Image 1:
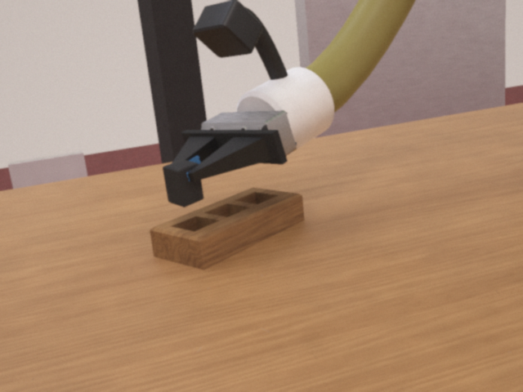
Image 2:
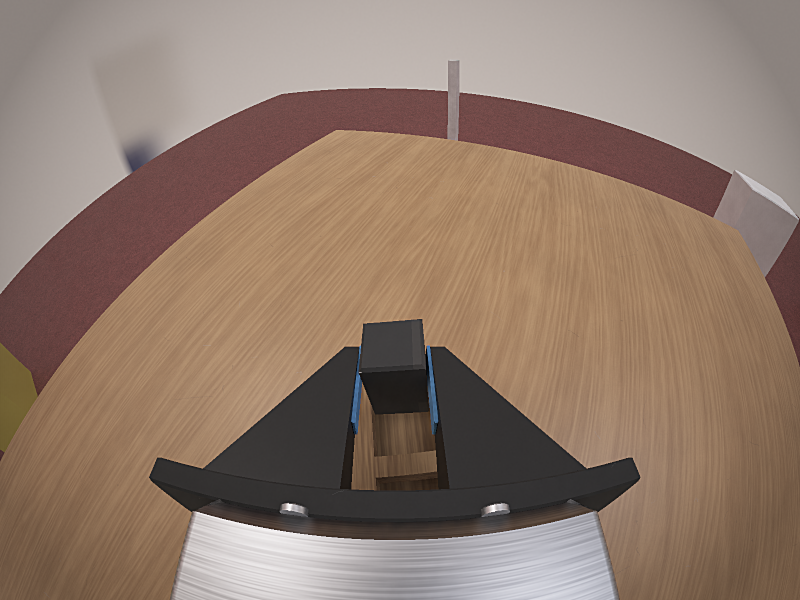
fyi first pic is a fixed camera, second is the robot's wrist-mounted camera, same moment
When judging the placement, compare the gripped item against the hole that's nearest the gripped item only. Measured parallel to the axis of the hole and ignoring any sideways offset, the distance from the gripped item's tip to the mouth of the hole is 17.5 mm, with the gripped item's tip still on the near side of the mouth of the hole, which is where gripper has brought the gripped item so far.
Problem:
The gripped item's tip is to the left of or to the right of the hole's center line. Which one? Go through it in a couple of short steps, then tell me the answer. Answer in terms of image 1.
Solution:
Bottom at (186, 201), hole at (195, 223)
Gap along the axis ≈ 17.5 mm
Pushed straight in, it lands at (189, 225)
Its miss has a component of 5.7 px to the left
Scale that way ≈ 1.47 px/mm
Offset = 5.7 / 1.47 = 3.9 mm
=> left
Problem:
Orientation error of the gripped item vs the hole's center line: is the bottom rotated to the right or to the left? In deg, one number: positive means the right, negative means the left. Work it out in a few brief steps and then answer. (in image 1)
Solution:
Bottom at (186, 201)
20 mm back along its center line: (181, 173)
If it were straight, that would be at (182, 172)
The difference has a component of 0.5 px to the left
At about 1.51 px/mm, that's 0.5 / 1.51 = 0.3 mm
Its top leans asin(0.3 / 20) = 1° that way, so its bottom points to the right
=> 1
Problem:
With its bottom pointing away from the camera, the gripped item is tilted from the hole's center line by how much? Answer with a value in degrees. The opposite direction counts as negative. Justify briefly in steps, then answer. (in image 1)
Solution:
If it were straight, the gripped item would be seen about 74° from end-on
It's seen about 69° from end-on
Its top leans 74 - 69 = 5° nearer to the camera, so its bottom points further from the camera
=> 5
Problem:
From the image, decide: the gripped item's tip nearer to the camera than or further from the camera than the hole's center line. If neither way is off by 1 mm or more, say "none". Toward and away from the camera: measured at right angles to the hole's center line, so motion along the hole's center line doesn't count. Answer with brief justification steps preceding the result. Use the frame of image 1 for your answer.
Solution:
Image 1: bottom at (186, 201), hole at (195, 223)
Image 2: bottom at (402, 391), hole at (404, 423)
Let g be the gap along the axis, d the offset away from image 1's camera, and s the offset to the right in image 1
s ≈ -3.9 mm
In image 1 it looks 15.7 mm out along the axis: 0.95 g + 0.31 d = 15.7
In image 2 it looks 0.2 mm across the axis (right is positive): 0.77 d - 0.64 s = 0.2
Solving: g = 17.5 mm, d = -3.0 mm
=> nearer
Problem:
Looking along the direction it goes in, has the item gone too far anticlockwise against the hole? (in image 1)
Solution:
No
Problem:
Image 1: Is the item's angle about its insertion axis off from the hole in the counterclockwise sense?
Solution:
No.
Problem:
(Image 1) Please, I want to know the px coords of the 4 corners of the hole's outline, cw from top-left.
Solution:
(170, 226), (195, 216), (219, 220), (194, 231)
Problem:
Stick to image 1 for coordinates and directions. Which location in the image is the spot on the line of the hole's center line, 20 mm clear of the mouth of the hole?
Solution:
(191, 195)
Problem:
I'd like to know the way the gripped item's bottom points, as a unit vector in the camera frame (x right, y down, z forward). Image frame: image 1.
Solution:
[0.10, 0.92, 0.37]
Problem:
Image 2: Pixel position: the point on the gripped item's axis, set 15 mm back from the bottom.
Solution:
(396, 366)
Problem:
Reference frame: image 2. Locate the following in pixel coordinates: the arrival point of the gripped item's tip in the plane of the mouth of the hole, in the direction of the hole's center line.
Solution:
(404, 411)
